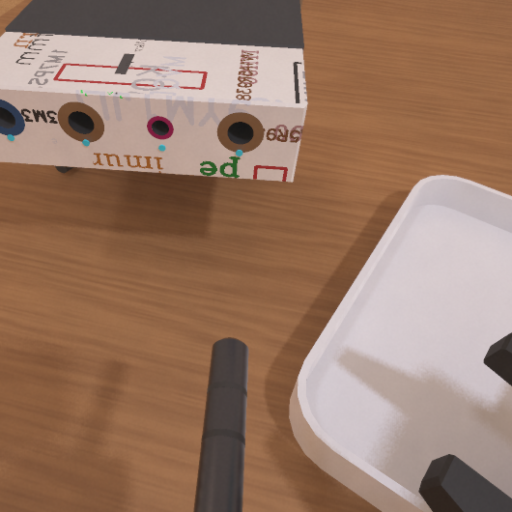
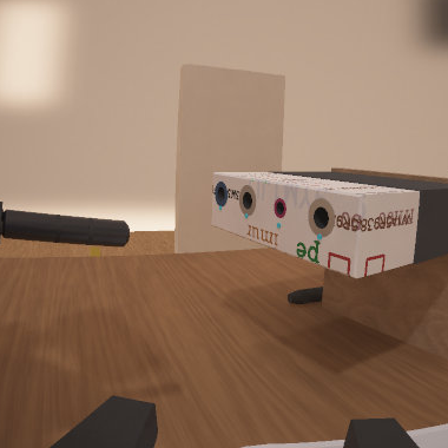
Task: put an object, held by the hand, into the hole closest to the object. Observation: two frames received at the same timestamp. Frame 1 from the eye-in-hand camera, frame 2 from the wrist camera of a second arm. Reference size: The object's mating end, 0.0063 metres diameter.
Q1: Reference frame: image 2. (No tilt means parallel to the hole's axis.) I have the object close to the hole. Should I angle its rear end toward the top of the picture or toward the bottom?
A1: Bottom
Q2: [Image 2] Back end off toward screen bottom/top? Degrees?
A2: Toward screen top, 7°
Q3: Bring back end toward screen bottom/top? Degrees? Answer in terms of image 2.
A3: Toward screen bottom, 7°
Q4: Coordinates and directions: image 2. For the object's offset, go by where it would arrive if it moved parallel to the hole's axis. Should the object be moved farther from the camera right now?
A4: Yes
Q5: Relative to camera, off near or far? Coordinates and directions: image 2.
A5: Near
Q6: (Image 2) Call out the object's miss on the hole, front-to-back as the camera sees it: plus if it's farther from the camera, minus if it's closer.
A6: -1.6 mm
